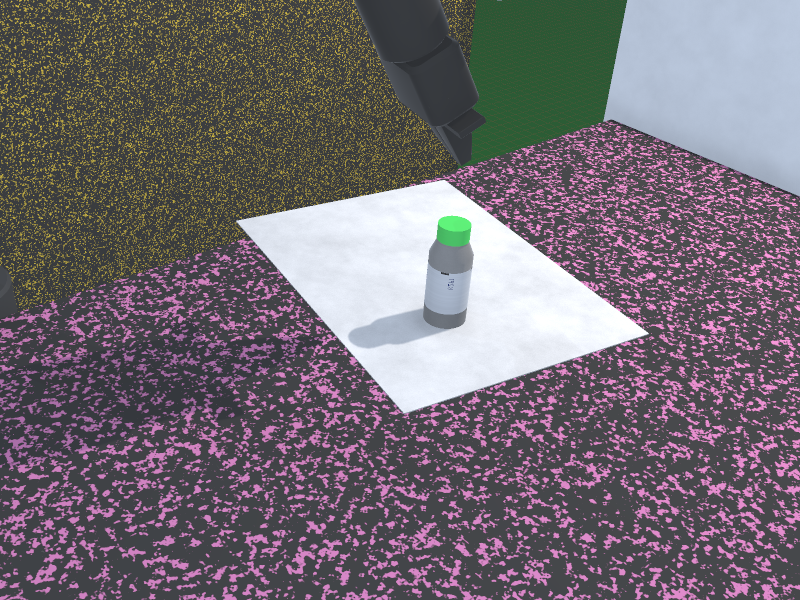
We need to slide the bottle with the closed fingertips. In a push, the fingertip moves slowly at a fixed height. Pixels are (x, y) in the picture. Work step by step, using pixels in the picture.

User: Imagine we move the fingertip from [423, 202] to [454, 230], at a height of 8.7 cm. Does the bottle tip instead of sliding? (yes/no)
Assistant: Center of mass: [448, 276]
The push is 8.7 cm up, and the edge of the base is 1.9 cm past the center of mass.
Tipping takes table friction over about 0.2, and most tables have more.
Answer: yes
